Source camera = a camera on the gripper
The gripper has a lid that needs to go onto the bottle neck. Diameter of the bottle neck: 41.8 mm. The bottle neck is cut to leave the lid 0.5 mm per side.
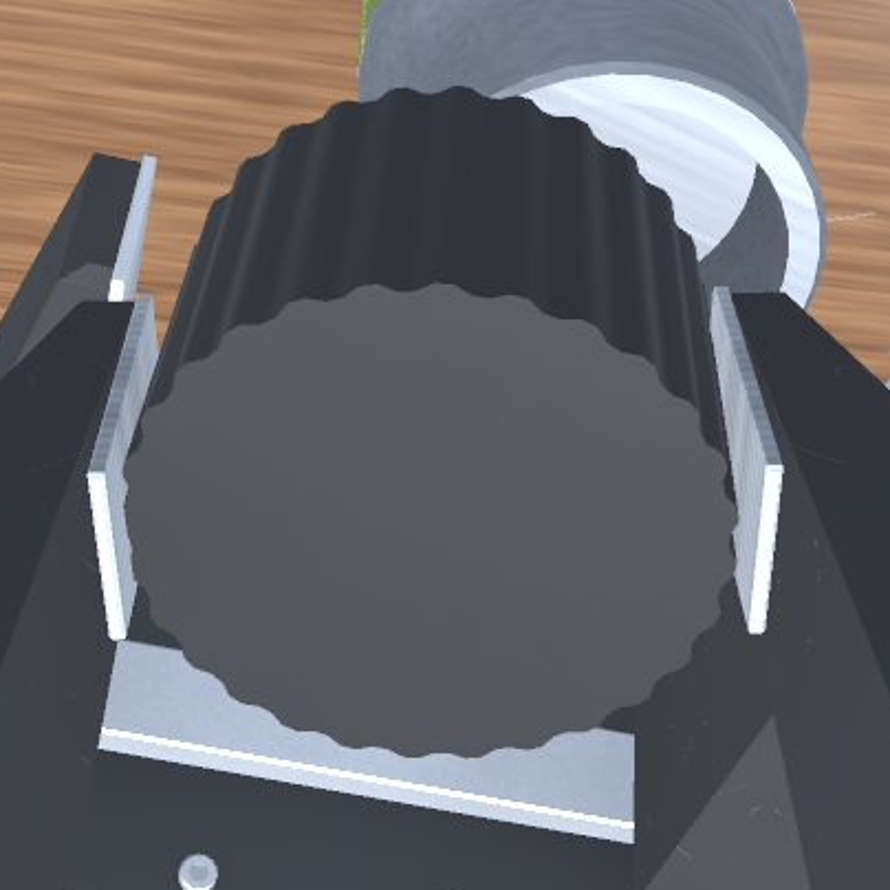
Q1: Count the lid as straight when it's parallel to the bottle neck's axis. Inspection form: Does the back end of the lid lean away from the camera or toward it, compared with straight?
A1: The back end leans 2° toward the camera.

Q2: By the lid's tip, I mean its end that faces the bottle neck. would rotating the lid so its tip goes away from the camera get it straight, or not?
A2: no

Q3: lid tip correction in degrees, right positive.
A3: -3

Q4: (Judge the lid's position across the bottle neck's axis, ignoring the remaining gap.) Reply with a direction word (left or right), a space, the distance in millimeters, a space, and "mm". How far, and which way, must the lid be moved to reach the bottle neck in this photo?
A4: right 16 mm

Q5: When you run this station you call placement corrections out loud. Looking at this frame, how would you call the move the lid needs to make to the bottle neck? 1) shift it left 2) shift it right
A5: 2
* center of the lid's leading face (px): [444, 320]
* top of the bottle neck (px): [607, 262]
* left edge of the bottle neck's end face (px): [399, 282]
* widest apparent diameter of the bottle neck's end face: 423 px
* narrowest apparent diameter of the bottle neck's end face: 348 px
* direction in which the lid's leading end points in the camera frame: [0.06, -0.55, 0.84]

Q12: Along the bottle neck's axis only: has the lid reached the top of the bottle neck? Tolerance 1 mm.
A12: no
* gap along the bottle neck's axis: 0.008 m
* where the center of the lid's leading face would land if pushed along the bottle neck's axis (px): [443, 272]
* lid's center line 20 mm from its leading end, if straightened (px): [447, 460]
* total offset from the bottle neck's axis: 0.016 m
